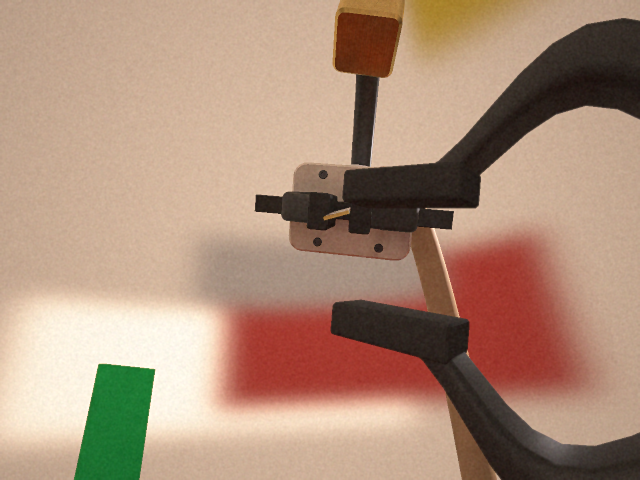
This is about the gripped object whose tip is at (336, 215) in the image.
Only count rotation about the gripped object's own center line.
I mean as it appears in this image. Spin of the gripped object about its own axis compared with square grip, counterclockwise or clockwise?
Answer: Counterclockwise
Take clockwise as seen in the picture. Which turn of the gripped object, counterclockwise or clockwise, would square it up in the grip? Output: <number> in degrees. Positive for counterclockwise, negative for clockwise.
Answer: -20
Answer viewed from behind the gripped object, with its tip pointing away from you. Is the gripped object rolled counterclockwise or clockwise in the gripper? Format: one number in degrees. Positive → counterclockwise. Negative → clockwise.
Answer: -20
